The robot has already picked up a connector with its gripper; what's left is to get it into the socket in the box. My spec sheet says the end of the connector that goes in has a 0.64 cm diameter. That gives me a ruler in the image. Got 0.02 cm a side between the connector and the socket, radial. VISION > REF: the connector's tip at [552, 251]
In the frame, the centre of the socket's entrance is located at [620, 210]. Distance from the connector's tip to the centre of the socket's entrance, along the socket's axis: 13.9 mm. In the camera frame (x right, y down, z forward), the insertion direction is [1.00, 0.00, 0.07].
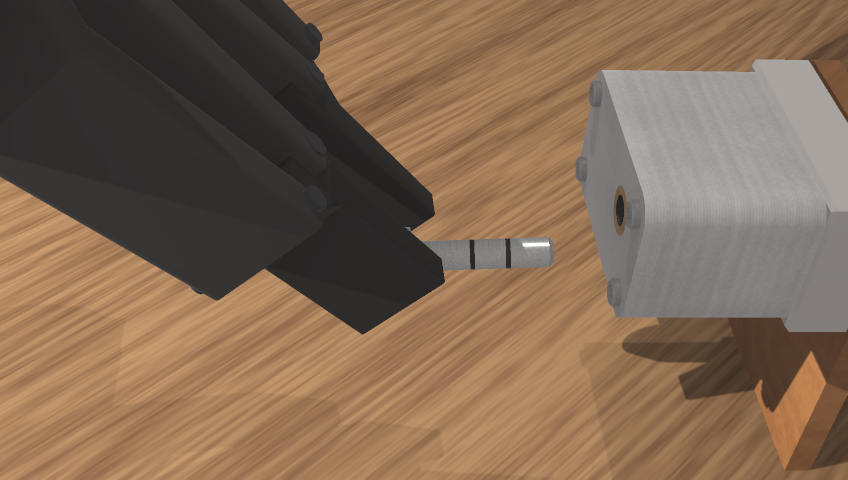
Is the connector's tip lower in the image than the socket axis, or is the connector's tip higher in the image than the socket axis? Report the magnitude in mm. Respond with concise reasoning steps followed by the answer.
Tip at [552, 251], socket at [620, 210]
Gap along the axis ≈ 13.9 mm
Pushed straight in, it lands at [617, 252]
Its miss has a component of 41.7 px toward the bottom of the picture
Scale that way ≈ 4.74 px/mm
Offset = 41.7 / 4.74 = 8.8 mm
=> 8.8 mm lower
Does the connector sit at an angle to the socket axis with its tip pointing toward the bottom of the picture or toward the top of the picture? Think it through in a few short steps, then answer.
Tip at [552, 251]
20 mm back along its center line: [458, 254]
If it were straight, that would be at [458, 251]
The difference has a component of 3.4 px toward the bottom of the picture
At about 4.75 px/mm, that's 3.4 / 4.75 = 0.7 mm
Its rear end leans asin(0.7 / 20) = 2° that way, so its tip points toward the top of the picture
=> up
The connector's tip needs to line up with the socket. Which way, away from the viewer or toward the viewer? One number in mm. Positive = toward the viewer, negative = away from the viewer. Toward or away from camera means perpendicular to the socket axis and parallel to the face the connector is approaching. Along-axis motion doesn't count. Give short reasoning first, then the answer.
Tip at [552, 251], socket at [620, 210]
Gap along the axis ≈ 13.9 mm
Pushed straight in, it lands at [617, 252]
Its miss has a component of 2.2 px away from the viewer
Scale that way ≈ 1.23 px/mm
Offset = 2.2 / 1.23 = 1.8 mm
=> 1.8
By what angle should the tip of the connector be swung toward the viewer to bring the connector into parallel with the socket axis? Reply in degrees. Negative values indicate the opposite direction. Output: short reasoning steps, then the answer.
Tip at [552, 251]
20 mm back along its center line: [458, 254]
If it were straight, that would be at [458, 251]
The difference has a component of 1.0 px away from the viewer
At about 0.49 px/mm, that's 1.0 / 0.49 = 2.0 mm
Its rear end leans asin(2.0 / 20) = 6° that way, so its tip points toward the viewer
=> -6
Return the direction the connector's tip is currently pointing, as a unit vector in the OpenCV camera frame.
[1.00, -0.03, -0.04]
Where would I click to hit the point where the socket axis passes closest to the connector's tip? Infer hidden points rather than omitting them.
[554, 210]
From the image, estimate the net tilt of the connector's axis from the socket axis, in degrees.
6
